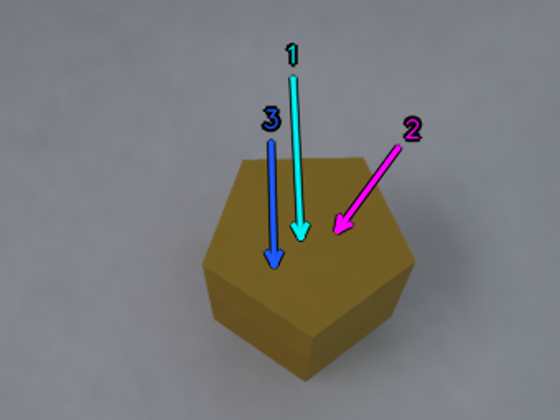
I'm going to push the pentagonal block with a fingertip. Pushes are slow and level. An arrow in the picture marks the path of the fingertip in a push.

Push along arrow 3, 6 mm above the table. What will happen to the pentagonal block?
It slides, and turns counterclockwise by about 25° (seen from above).
